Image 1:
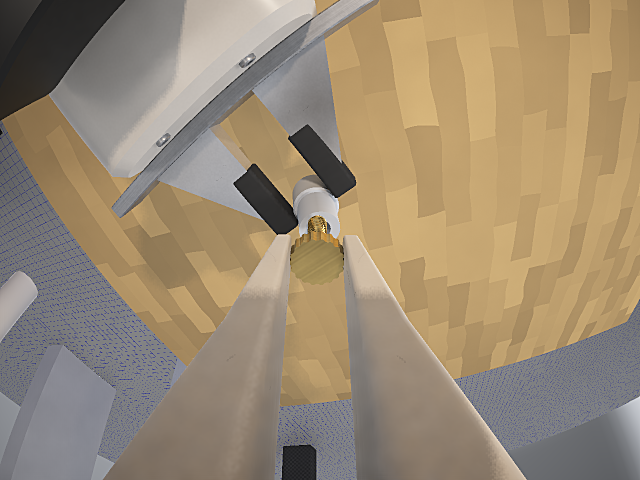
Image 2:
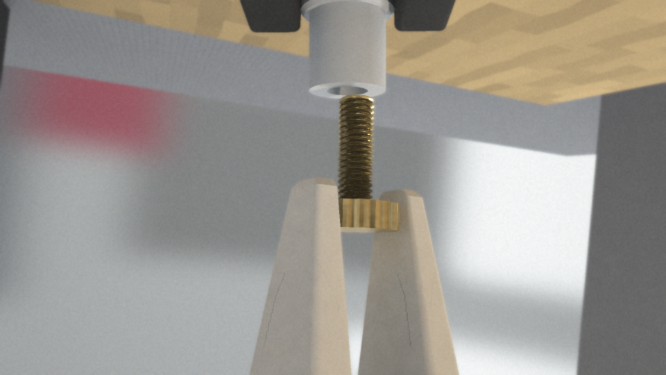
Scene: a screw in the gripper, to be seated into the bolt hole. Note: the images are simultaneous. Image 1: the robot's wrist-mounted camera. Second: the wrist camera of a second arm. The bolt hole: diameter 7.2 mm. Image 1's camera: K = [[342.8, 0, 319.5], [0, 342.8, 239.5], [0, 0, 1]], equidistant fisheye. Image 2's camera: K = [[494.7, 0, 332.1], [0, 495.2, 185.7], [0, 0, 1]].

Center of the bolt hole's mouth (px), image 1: (319, 229)
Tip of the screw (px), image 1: (317, 223)
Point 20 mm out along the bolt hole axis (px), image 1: (326, 269)
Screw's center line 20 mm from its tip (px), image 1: (317, 259)
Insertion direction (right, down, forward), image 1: [-0.09, -0.58, 0.81]
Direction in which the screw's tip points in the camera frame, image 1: [0.00, -0.51, 0.86]
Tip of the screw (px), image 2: (356, 99)
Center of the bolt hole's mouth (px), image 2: (347, 91)
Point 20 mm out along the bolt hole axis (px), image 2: (347, 205)
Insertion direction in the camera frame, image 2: [0.00, -1.00, 0.03]
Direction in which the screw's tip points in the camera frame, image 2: [0.02, -0.99, 0.14]
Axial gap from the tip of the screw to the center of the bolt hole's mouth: 2 mm
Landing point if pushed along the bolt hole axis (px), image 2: (356, 86)
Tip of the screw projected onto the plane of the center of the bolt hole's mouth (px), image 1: (316, 219)
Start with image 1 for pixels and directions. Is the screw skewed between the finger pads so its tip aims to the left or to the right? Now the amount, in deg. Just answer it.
0°
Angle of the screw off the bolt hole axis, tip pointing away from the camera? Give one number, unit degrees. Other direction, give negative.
+5
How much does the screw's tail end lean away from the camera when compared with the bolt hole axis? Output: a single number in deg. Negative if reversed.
-5
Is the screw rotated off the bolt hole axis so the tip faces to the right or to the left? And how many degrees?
Right, 4°
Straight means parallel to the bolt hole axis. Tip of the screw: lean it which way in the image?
Left
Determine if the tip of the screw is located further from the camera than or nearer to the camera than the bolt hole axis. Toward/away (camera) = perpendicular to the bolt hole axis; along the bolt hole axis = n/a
Nearer
